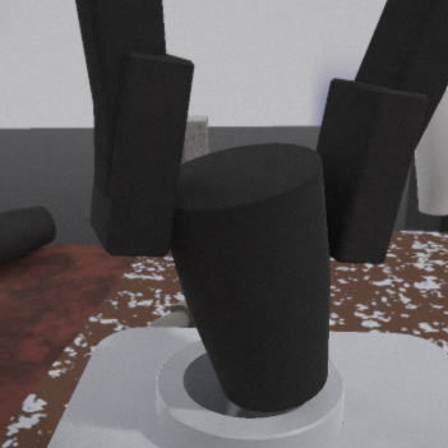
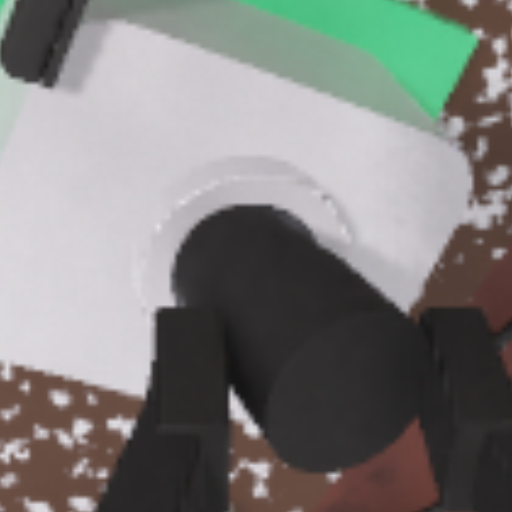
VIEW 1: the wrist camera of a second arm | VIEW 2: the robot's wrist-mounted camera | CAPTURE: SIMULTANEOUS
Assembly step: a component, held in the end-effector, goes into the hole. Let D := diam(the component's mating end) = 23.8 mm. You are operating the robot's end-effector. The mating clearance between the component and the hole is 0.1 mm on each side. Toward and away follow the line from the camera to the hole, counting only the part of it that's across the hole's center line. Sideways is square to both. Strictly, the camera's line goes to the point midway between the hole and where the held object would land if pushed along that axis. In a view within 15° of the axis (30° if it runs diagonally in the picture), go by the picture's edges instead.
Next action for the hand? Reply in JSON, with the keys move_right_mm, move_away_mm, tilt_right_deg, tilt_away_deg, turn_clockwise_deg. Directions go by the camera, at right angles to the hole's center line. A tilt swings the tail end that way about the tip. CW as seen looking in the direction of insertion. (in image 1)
{"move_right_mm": -4.4, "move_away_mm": 2.2, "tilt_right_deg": 10, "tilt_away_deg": 5, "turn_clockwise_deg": 0}
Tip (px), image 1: (274, 376)
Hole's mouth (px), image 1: (249, 377)
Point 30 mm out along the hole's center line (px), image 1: (250, 220)
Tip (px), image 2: (230, 260)
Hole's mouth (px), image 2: (246, 273)
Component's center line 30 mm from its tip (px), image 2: (323, 362)
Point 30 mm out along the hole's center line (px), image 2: (300, 383)
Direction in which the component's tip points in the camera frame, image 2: [-0.37, -0.49, 0.79]
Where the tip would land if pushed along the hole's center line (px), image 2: (227, 254)
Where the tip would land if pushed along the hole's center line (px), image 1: (273, 385)
